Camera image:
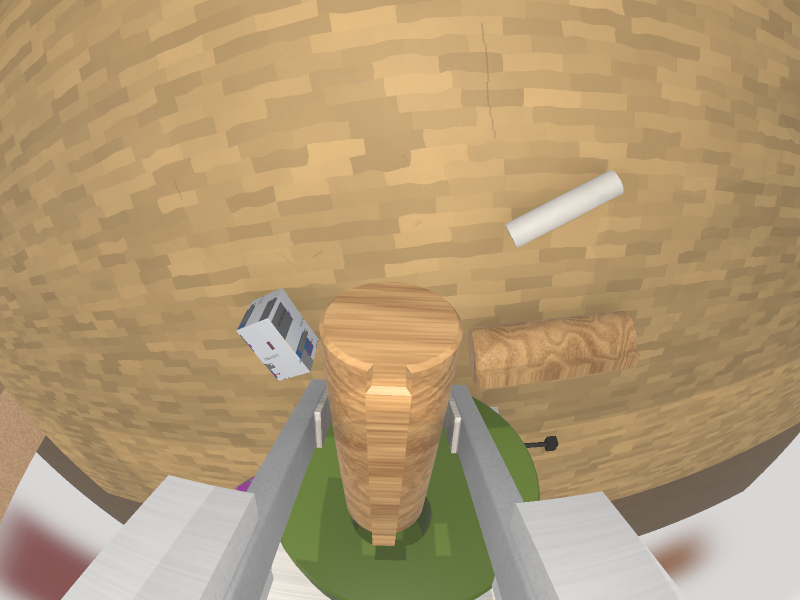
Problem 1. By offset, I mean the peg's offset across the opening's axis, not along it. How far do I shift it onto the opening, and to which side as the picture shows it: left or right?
3.2 mm to the right
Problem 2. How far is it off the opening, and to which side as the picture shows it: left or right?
3.2 mm to the left
